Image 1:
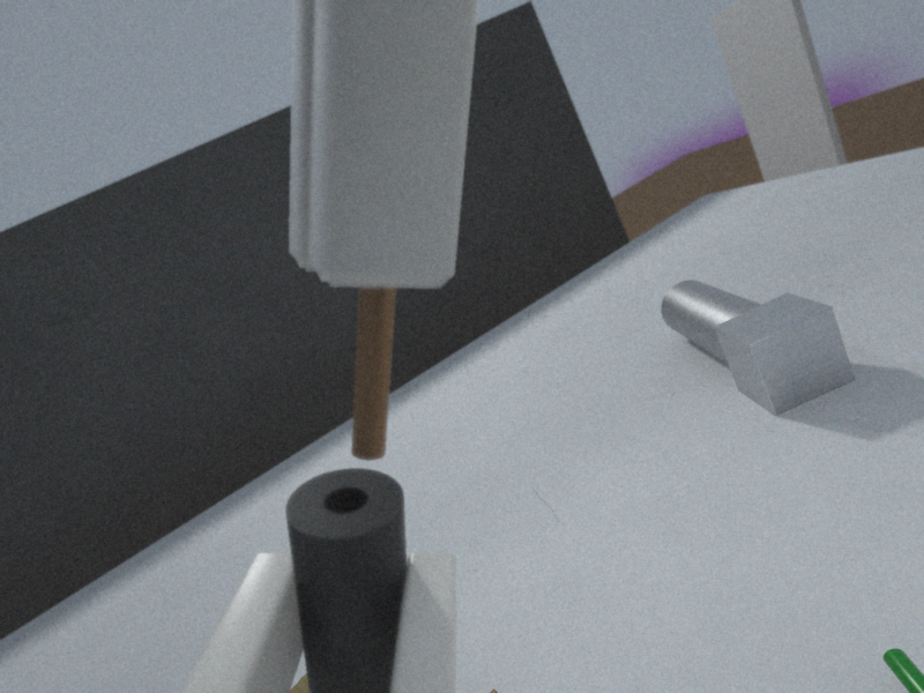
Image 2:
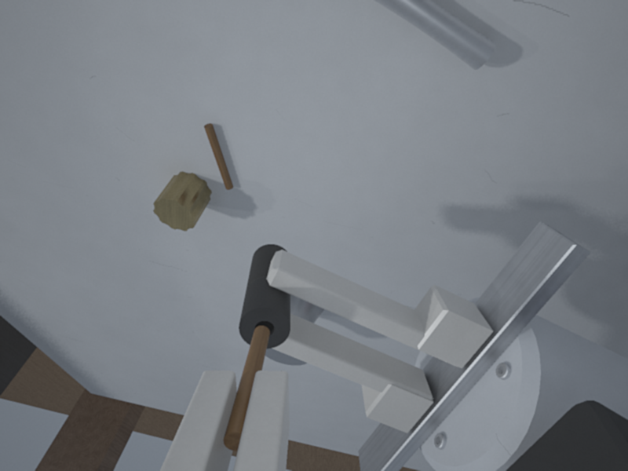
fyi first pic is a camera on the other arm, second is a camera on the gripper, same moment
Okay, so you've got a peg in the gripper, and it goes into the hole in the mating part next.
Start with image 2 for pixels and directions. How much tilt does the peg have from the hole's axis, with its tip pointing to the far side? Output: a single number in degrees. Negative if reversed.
7
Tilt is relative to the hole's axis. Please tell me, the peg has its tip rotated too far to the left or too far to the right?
Too far to the right.
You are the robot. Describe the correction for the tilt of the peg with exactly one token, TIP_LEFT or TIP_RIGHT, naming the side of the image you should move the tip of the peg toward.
TIP_LEFT
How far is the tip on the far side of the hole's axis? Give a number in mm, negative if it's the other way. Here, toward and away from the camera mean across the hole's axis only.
-3.3
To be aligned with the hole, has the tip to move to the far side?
Yes
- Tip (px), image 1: (368, 452)
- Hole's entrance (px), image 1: (345, 500)
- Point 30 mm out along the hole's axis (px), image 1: (326, 264)
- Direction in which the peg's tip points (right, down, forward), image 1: [-0.09, 0.97, 0.25]
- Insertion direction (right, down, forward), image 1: [0.00, 0.94, 0.35]
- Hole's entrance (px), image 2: (264, 328)
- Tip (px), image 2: (262, 332)
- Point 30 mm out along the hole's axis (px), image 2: (255, 418)
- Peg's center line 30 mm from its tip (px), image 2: (241, 416)
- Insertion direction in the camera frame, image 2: [-0.05, -0.42, 0.91]
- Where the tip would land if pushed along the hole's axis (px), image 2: (263, 319)
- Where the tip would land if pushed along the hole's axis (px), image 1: (371, 492)
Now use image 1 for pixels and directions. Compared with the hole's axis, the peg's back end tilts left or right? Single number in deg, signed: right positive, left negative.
6
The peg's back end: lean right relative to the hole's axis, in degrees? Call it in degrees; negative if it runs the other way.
6
